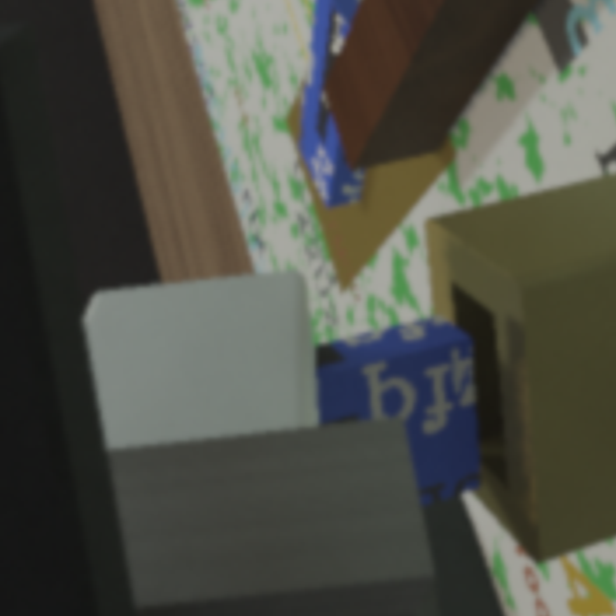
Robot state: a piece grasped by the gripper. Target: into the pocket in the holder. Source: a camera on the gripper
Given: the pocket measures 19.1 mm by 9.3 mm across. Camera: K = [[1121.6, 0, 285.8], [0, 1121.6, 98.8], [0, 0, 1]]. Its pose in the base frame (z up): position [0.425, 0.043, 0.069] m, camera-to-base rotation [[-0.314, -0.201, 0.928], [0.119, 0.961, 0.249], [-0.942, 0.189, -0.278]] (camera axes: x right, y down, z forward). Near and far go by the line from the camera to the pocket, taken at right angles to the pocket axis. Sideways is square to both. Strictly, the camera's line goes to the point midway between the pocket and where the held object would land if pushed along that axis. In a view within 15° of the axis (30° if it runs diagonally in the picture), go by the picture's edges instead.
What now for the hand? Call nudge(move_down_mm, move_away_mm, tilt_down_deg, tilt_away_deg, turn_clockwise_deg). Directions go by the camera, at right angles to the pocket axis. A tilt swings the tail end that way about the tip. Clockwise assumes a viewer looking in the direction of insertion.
nudge(-1.0, -1.8, 1, 2, 1)
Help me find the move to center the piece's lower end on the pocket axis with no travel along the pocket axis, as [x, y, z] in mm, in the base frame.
[-1.0, -1.8, 0.0]
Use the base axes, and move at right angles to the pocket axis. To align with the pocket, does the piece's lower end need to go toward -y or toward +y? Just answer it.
-y
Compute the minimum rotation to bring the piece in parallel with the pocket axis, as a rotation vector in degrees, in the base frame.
[-2, 1, 0]
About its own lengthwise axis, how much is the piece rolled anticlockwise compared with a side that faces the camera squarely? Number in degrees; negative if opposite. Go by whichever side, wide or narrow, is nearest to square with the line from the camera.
-31
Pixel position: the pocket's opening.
(479, 383)
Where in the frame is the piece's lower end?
(462, 399)
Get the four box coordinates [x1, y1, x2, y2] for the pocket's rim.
[450, 279, 509, 491]
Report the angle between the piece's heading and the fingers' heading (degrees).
71
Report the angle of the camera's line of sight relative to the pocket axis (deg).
68
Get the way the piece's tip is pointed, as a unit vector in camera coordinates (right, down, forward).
[0.94, -0.16, 0.30]
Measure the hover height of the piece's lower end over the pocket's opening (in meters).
0.002
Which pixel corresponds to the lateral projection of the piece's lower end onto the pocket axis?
(465, 387)
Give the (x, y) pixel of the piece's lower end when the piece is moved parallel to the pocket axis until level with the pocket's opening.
(476, 395)
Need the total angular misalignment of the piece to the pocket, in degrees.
2
